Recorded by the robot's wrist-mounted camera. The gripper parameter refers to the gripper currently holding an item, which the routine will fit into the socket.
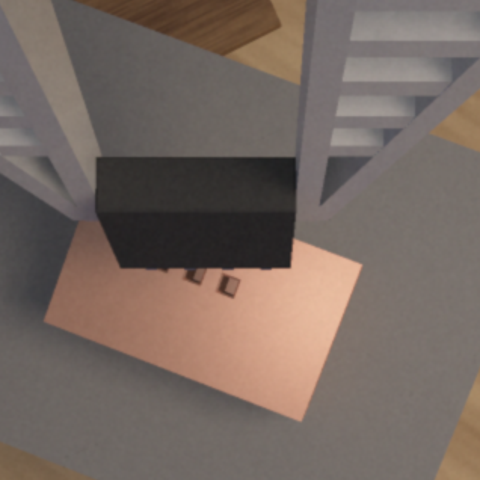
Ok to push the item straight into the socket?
Not yet. Swing the item's tail end 5 degrees left and 14 degrees down in the image, pivoting on its tip. Twist it 22 degrees clockwise, as seen from its tail end. Shift the item 6 mm left. Then push it straight in.
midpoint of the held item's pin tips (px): (208,264)
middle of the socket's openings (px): (178,266)
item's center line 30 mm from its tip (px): (196,186)
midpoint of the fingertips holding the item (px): (201,199)
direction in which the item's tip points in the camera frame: [0.00, 0.15, 0.99]
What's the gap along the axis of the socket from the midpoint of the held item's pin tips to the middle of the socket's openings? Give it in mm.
Hard to tell when looking along the axis: about 0 to 16 mm. A look from the side would settle it.
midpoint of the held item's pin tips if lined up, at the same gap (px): (166,264)
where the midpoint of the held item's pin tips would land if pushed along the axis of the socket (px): (218,266)
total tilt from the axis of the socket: 15 degrees
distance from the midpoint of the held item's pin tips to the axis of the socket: 6 mm
